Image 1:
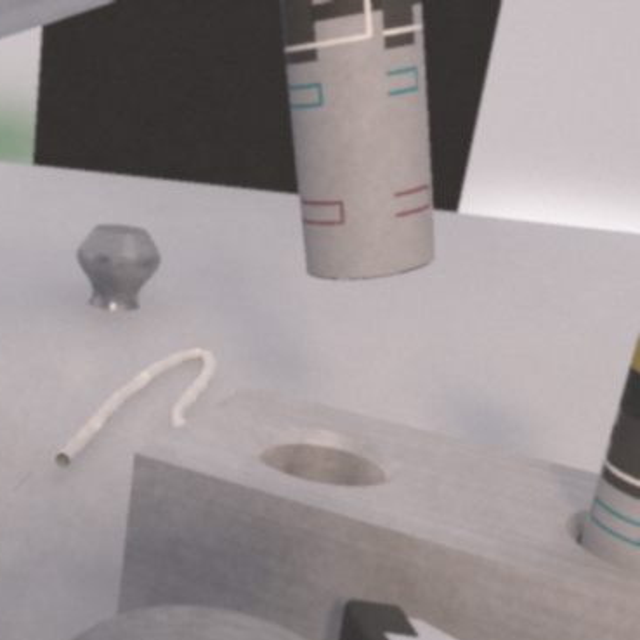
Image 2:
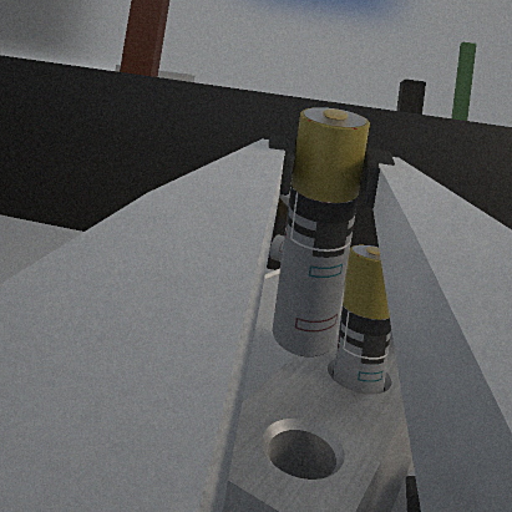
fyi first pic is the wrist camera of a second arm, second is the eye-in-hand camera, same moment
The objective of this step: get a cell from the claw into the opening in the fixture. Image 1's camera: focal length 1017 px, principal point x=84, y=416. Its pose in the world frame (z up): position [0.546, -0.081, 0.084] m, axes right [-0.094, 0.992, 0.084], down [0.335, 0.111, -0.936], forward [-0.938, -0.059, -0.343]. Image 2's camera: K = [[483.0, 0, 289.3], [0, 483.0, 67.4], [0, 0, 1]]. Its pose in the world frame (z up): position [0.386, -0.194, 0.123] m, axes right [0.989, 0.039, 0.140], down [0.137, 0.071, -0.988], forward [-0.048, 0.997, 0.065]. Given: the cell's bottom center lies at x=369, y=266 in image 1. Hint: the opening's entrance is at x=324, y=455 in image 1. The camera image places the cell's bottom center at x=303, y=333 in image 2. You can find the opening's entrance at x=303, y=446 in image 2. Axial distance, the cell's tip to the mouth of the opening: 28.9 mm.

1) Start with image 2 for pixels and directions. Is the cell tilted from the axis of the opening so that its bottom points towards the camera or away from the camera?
away
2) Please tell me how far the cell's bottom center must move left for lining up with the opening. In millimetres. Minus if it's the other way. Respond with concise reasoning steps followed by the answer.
Bottom at x=303, y=333, opening at x=303, y=446
Gap along the axis ≈ 28.9 mm
Pushed straight in, it lands at x=289, y=437
Its miss has a component of 14.6 px left
Scale that way ≈ 3.6 px/mm
Offset = 14.6 / 3.6 = 4.1 mm
Final answer: -4.1
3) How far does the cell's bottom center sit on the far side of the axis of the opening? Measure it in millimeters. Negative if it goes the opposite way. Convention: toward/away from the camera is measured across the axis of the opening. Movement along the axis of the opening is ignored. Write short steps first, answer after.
Image 2: bottom at x=303, y=333, opening at x=303, y=446
Image 1: bottom at x=369, y=266, opening at x=324, y=455
Let g be the gap along the axis, d the offset away from image 2's camera, and s the offset to the right in image 2
s ≈ -4.0 mm
In image 2 it looks 25.2 mm out along the axis: 0.83 g + 0.56 d + 0.01 s = 25.2
In image 1 it looks 1.6 mm across the axis (right is positive): 0.99 d + 0.12 s = 1.6
Solving: g = 29.0 mm, d = 2.1 mm
Final answer: 2.1
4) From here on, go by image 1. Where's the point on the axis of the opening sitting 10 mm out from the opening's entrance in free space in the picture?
x=335, y=393
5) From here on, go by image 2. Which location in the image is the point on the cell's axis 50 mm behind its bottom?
x=327, y=170
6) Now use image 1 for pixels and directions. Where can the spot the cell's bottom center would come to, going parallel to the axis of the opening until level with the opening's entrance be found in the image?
x=336, y=447
